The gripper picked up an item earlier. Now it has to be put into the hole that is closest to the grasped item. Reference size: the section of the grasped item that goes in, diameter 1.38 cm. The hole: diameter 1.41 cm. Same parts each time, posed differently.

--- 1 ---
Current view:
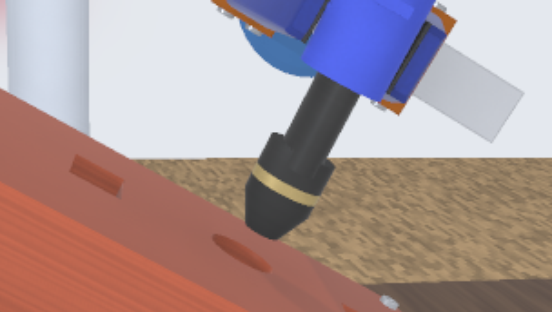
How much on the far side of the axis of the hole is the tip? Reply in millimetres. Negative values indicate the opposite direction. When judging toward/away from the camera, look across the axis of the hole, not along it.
-1.6
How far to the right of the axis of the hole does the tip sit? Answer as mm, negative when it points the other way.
1.0
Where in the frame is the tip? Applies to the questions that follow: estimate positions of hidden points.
(261, 230)
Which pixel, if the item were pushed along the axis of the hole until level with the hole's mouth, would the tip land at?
(245, 257)
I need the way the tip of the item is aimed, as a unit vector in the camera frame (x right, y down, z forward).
[-0.45, 0.80, 0.39]

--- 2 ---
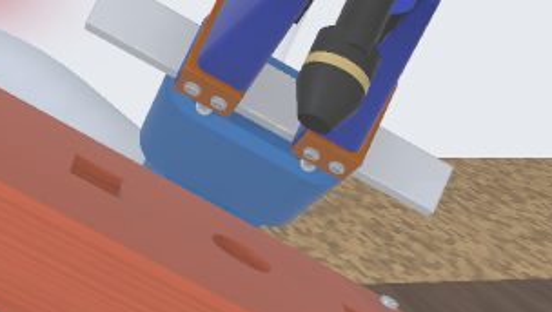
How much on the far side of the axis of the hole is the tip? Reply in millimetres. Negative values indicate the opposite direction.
9.0
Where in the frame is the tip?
(314, 123)
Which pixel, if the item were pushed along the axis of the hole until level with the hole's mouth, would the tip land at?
(244, 243)
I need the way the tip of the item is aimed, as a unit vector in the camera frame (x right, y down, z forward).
[-0.41, 0.90, -0.12]

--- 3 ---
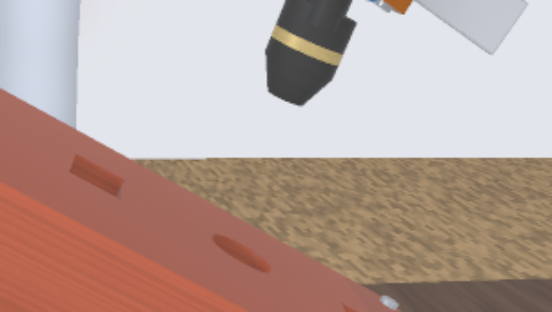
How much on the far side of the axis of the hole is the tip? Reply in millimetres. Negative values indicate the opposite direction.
2.2
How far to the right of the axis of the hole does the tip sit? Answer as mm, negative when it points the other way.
-7.8
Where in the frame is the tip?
(285, 98)
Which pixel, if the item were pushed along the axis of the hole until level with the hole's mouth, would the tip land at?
(209, 231)
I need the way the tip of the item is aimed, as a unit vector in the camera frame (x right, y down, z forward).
[-0.38, 0.83, 0.42]
